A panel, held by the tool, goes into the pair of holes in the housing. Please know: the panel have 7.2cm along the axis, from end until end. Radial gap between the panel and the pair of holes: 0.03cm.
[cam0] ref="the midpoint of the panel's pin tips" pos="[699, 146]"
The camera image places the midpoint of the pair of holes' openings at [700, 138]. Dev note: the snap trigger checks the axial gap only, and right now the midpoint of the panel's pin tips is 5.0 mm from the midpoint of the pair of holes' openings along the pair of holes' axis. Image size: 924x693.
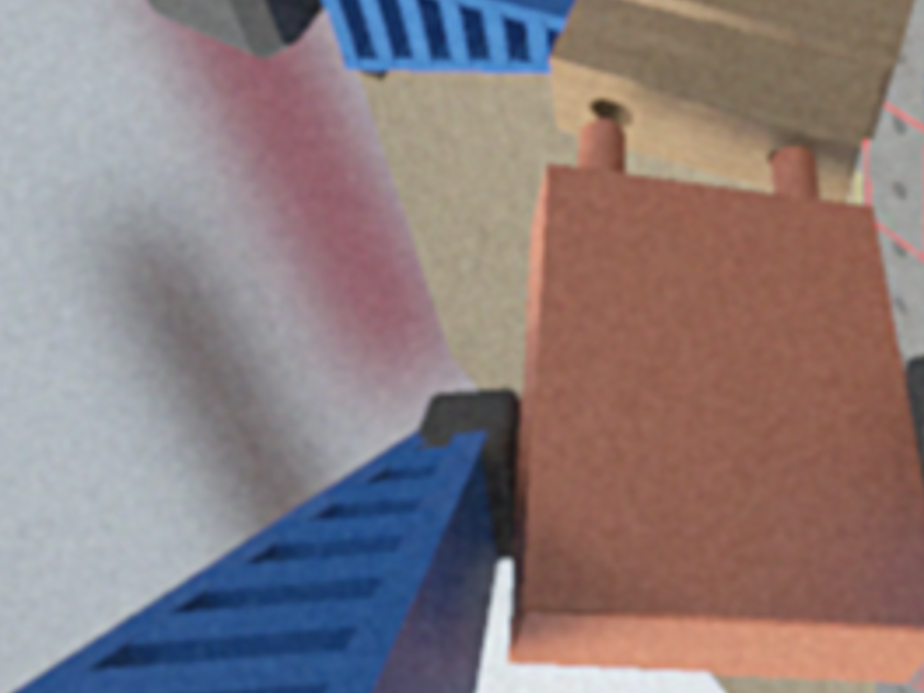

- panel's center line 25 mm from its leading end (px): [707, 286]
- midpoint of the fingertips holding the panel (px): [716, 421]
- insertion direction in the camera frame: [0.28, -0.82, 0.50]
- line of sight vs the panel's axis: 45.1 degrees
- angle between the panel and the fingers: 27.8 degrees
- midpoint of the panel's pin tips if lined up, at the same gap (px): [690, 166]
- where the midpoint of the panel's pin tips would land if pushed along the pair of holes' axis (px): [709, 118]

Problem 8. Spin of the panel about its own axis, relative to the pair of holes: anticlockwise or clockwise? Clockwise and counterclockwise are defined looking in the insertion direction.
clockwise

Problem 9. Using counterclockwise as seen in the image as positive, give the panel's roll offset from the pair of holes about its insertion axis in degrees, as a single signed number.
-9.3

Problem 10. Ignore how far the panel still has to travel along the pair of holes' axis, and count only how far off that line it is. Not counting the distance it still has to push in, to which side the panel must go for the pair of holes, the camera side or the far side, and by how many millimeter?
To the far side, 6.1 mm.

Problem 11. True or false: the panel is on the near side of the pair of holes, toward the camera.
True

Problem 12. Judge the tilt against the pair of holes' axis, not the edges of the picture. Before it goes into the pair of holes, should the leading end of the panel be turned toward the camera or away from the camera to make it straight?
toward

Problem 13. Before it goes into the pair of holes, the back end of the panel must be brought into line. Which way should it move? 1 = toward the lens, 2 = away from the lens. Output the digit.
2

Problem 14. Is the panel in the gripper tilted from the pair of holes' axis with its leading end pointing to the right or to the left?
left

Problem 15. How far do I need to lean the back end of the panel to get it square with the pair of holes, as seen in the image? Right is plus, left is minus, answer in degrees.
-16.5°

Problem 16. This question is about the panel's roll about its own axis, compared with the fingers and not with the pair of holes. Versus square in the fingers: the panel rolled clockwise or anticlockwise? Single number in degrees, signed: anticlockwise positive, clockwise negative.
-17.3
